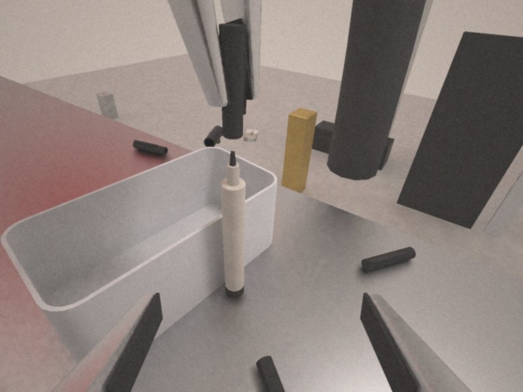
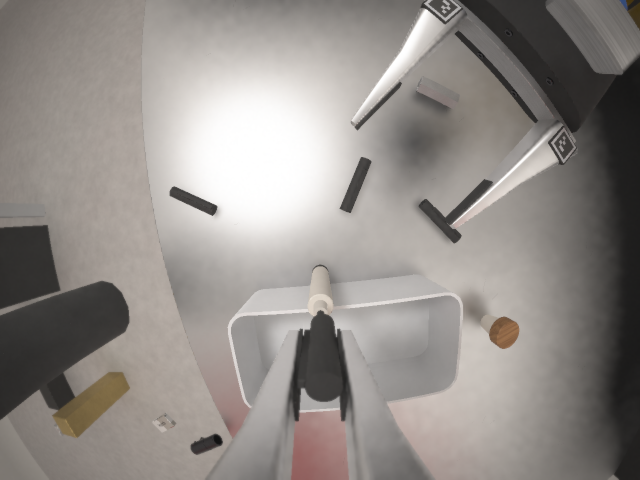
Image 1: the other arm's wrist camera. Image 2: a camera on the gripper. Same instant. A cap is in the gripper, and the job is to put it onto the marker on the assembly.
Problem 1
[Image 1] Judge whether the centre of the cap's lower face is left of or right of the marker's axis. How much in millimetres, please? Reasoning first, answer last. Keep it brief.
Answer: Leading end at [232, 135], marker at [232, 151]
Gap along the axis ≈ 10.7 mm
Pushed straight on, it lands at [233, 153]
Its miss has a component of 0.4 px right
Scale that way ≈ 1.77 px/mm
Offset = 0.4 / 1.77 = 0.2 mm
=> 0.2 mm right

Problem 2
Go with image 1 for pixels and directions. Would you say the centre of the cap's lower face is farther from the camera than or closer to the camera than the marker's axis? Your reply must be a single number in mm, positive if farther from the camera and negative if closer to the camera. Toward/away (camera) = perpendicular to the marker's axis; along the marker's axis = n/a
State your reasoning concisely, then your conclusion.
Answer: Image 1: leading end at [232, 135], marker at [232, 151]
Image 2: leading end at [322, 324], marker at [320, 319]
Let g be the gap along the axis, d the offset away from image 1's camera, and s the offset to the right in image 1
s ≈ 0.2 mm
In image 1 it looks 8.7 mm out along the axis: 0.89 g + 0.46 d = 8.7
In image 2 it looks 0.8 mm across the axis (right is positive): -0.63 d - 0.78 s = 0.8
Solving: g = 10.6 mm, d = -1.5 mm
=> -1.5
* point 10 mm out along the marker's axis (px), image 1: [232, 135]
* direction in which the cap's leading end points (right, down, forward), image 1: [-0.04, 0.81, 0.58]
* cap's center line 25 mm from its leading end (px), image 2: [323, 347]
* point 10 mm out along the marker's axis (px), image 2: [320, 326]
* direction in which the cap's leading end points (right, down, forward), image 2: [0.00, -0.07, 1.00]
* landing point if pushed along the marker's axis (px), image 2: [322, 316]
